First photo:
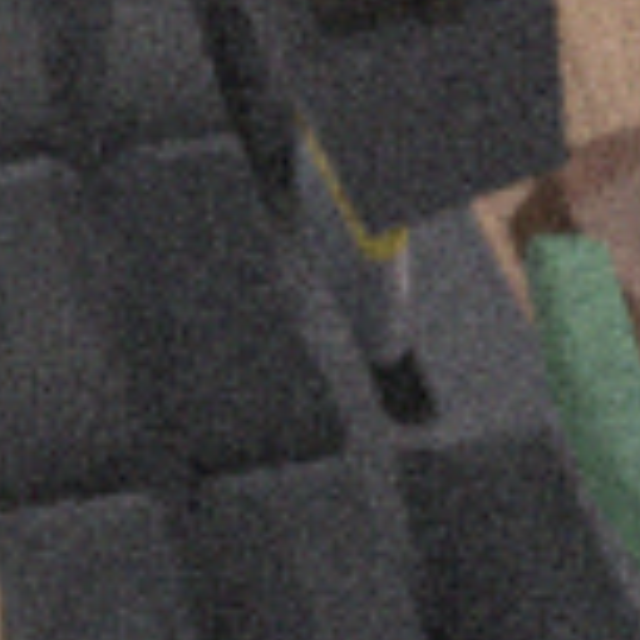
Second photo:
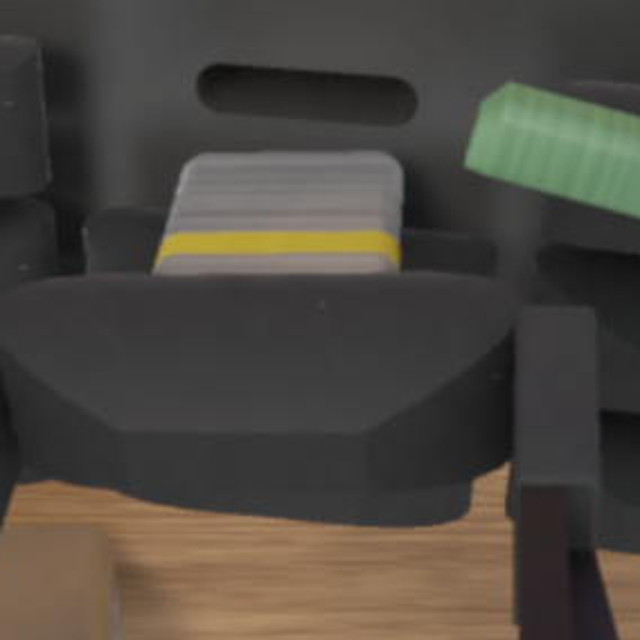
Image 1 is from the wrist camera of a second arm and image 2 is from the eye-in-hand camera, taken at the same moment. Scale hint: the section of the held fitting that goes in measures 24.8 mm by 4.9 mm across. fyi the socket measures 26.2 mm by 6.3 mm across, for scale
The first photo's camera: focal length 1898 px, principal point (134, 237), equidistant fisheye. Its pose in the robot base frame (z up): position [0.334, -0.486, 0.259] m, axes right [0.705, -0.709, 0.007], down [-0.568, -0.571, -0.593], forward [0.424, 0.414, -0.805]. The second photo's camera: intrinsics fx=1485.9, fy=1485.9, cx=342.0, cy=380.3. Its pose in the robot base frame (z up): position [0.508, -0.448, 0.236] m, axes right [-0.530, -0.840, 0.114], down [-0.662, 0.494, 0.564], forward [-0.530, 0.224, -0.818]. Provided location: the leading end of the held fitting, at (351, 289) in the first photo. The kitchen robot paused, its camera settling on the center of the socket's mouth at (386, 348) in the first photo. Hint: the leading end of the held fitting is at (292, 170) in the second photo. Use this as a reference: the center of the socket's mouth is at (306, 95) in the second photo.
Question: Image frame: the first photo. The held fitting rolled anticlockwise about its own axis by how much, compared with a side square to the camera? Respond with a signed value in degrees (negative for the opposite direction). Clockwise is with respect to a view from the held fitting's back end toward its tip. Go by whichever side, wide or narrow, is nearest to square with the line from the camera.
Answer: 20

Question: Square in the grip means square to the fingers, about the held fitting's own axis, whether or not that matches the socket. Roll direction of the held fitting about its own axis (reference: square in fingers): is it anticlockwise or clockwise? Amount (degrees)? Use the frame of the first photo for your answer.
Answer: Clockwise, 1 degree

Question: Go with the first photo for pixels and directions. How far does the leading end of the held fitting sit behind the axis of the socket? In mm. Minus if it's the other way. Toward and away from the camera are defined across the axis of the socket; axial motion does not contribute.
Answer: -1.4

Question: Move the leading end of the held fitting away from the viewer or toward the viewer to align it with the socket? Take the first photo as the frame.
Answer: Away

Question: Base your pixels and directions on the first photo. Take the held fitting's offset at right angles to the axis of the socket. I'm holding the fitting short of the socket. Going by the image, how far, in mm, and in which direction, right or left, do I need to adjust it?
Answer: 4.5 mm, right

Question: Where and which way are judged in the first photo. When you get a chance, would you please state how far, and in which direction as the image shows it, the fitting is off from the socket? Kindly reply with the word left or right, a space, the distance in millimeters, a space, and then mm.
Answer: left 4.5 mm

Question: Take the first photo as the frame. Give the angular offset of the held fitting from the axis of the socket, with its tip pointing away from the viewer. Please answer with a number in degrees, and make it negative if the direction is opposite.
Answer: 4

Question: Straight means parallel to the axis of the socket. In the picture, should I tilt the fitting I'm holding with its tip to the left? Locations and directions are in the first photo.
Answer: Yes

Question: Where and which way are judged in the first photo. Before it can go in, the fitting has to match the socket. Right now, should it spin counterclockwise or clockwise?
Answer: clockwise
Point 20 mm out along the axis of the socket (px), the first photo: (396, 216)
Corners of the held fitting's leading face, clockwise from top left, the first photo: (298, 225), (336, 215), (407, 356), (366, 368)
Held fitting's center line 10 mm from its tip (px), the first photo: (350, 225)
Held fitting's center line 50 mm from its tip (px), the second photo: (245, 461)
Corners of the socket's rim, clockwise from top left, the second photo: (196, 61), (418, 78), (414, 129), (197, 111)
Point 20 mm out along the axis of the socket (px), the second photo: (281, 171)
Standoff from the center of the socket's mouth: 10.2 mm
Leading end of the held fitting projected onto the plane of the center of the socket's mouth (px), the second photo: (304, 132)
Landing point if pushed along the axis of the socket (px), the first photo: (347, 354)

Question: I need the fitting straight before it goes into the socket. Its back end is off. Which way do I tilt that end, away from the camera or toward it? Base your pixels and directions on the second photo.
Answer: Toward the camera.

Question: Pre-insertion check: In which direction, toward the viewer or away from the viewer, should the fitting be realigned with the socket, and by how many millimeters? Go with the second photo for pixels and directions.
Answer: Toward the viewer, 4.6 mm

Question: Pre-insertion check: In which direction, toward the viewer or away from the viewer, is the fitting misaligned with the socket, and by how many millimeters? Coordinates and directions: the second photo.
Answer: Away from the viewer, 4.6 mm
